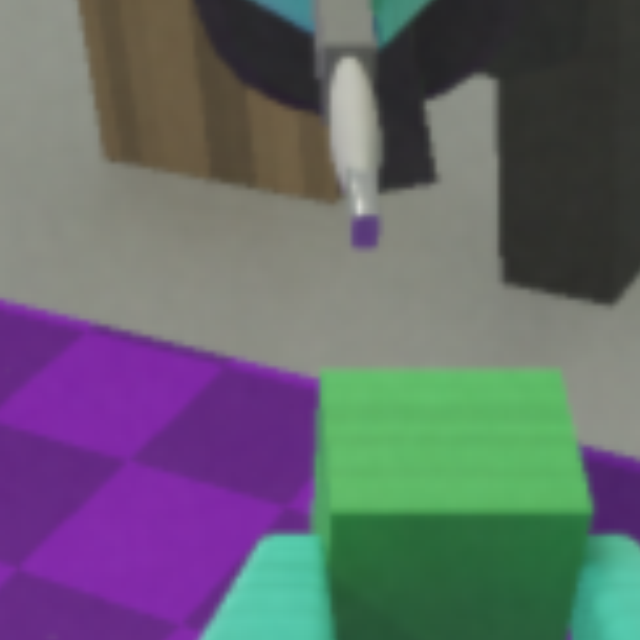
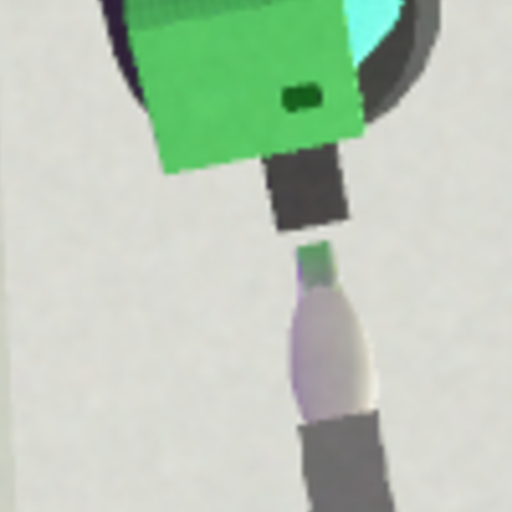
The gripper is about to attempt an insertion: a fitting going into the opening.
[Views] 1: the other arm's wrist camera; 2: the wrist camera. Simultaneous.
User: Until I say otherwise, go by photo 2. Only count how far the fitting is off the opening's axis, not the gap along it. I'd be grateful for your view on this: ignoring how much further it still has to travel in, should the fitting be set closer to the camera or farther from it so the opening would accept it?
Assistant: closer

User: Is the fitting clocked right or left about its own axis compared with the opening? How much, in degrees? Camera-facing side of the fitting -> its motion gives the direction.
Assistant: Can't tell exactly from this view: somewhere between 15° left and 18° right. A closer look or another angle would help.
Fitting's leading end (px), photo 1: [365, 232]
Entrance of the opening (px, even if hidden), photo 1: [399, 427]
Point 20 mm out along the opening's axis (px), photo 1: [381, 276]
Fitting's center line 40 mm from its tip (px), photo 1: [341, 15]
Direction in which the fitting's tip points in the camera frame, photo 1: [0.00, 0.67, -0.74]
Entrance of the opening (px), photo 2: [301, 97]
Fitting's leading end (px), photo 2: [314, 253]
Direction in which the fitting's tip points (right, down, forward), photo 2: [-0.02, -0.67, 0.74]
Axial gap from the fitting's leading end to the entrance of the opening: 28.1 mm
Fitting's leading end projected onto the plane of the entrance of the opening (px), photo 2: [293, 105]
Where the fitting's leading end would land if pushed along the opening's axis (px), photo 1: [388, 437]
